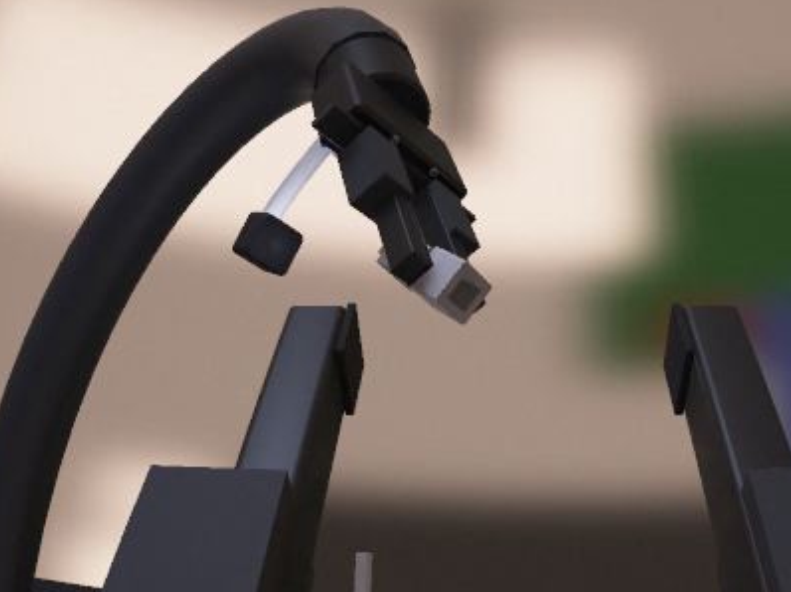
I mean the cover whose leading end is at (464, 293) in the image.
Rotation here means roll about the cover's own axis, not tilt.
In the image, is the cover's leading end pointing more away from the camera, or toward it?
Toward

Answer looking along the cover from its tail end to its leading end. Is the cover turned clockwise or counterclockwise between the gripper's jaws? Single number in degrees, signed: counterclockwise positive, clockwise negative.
6

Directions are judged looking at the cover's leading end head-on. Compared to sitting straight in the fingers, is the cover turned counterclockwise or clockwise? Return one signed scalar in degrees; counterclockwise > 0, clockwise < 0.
-6

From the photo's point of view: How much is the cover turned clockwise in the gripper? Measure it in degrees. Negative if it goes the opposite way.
6
